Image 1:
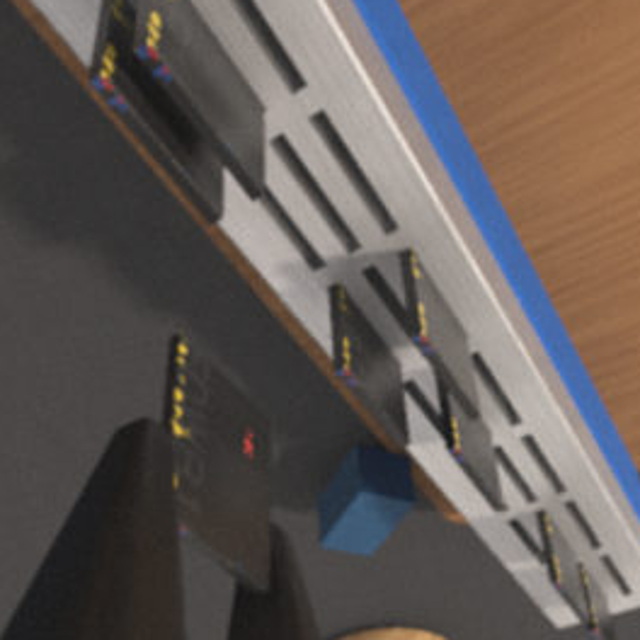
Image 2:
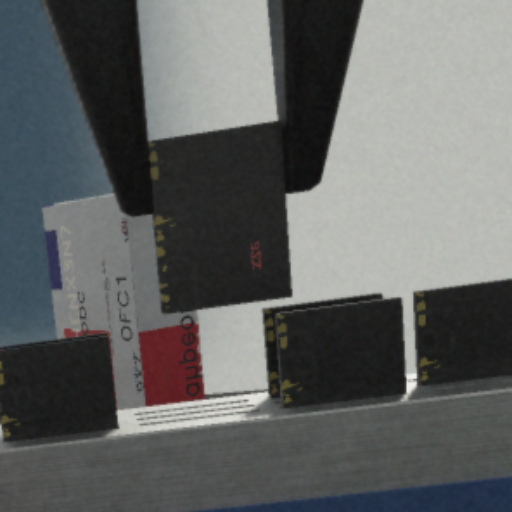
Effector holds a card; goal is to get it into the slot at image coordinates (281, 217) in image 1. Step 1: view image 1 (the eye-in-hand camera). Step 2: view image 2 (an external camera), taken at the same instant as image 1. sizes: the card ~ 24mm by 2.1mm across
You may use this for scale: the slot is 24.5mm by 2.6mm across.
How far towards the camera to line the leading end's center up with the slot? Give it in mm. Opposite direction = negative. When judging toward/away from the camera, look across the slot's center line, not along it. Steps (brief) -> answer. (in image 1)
Image 1: leading end at [223, 381], slot at [281, 217]
Image 2: leading end at [226, 305], slot at [199, 417]
Let g be the gap along the axis, d the offset away from image 1's camera, and s the offset to the right in image 1
s ≈ -9.1 mm
In image 1 it looks 23.6 mm out along the axis: 0.61 g + 0.79 d + 0.04 s = 23.6
In image 2 it looks 20.7 mm out along the axis: 0.98 g - 0.08 d + 0.16 s = 20.7
Solving: g = 23.6 mm, d = 12.1 mm
Answer: 12.1
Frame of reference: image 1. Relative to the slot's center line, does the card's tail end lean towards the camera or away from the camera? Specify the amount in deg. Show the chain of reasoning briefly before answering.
Leading end at [223, 381]
30 mm back along its center line: [215, 546]
If it were straight, that would be at [219, 544]
The difference has a component of 1.5 px away from the camera
At about 3.96 px/mm, that's 1.5 / 3.96 = 0.4 mm
Its tail end leans asin(0.4 / 30) = 1° that way, so its leading end points towards the camera
Answer: 1° away
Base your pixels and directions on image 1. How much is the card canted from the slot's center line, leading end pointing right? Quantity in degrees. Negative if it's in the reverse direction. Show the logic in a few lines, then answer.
Leading end at [223, 381]
30 mm back along its center line: [215, 546]
If it were straight, that would be at [219, 544]
The difference has a component of 4.3 px left
At about 7.35 px/mm, that's 4.3 / 7.35 = 0.6 mm
Its tail end leans asin(0.6 / 30) = 1° that way, so its leading end points right
Answer: 1
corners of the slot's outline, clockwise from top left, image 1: [229, 163], [244, 155], [327, 265], [313, 272]
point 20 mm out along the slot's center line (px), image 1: [283, 306]
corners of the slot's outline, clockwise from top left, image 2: [138, 423], [259, 409], [261, 411], [139, 426]
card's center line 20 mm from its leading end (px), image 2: [217, 198]
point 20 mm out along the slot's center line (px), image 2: [191, 321]
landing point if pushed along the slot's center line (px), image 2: [235, 426]
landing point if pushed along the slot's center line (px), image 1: [225, 277]
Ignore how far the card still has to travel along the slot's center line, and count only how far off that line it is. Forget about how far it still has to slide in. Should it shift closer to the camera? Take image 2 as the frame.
No
